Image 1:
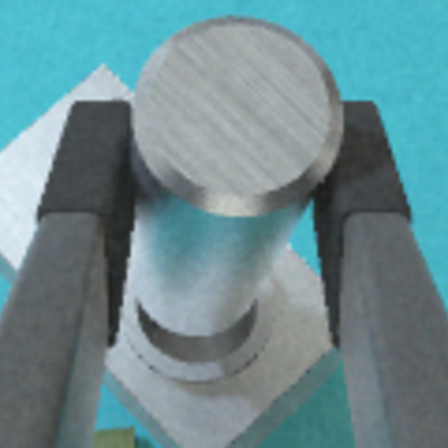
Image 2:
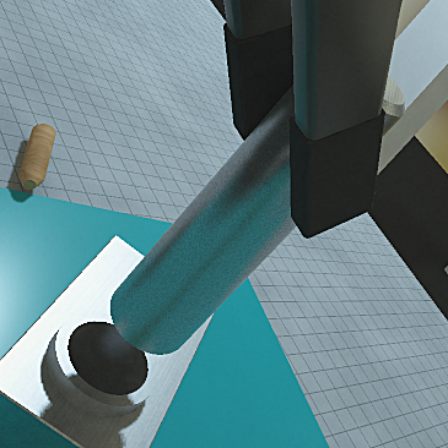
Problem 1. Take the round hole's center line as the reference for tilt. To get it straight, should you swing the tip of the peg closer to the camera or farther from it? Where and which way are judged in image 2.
closer
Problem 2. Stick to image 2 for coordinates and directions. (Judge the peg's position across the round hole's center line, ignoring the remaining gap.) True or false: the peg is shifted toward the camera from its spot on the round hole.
False
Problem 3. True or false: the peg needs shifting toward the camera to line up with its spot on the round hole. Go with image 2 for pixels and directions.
True
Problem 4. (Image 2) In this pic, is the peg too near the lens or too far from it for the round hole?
Too far
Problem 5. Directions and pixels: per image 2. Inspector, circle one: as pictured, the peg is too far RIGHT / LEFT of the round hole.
Right
